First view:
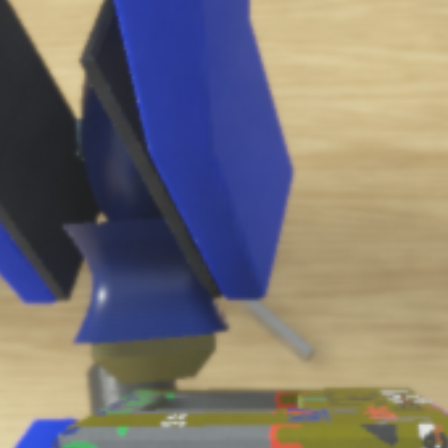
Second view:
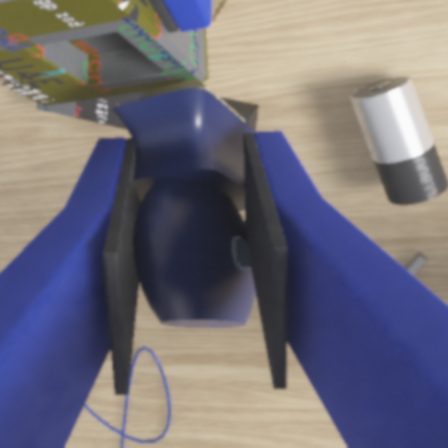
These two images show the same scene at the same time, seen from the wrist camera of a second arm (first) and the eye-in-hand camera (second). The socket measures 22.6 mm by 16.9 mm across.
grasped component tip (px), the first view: (159, 374)
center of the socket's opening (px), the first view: (226, 400)
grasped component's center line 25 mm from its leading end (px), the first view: (144, 190)
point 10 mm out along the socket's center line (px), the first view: (225, 315)
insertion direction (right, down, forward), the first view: [0.01, 1.00, -0.02]
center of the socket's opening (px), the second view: (100, 62)
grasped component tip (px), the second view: (188, 94)
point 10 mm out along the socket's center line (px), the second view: (100, 115)
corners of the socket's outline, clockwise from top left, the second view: (26, 48), (116, 32), (165, 74), (87, 86)
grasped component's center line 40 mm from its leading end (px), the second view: (204, 303)
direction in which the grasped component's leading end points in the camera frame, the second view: [-0.07, -0.90, 0.43]
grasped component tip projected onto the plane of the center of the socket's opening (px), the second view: (188, 84)
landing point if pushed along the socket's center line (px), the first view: (159, 390)
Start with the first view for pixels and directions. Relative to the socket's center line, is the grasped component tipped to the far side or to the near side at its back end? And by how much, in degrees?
near side, 4°
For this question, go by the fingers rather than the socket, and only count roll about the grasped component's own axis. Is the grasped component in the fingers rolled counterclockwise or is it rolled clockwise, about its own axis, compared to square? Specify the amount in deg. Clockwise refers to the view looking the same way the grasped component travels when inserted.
counterclockwise, 23°
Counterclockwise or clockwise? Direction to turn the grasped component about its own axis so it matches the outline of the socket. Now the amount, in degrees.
clockwise, 5°
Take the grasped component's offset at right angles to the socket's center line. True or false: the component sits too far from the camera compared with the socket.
True
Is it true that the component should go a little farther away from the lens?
No
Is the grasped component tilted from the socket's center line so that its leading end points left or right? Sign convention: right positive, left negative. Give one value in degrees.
4
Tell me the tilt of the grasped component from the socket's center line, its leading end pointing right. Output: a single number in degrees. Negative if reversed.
4
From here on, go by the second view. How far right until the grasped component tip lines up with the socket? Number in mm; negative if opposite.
-17
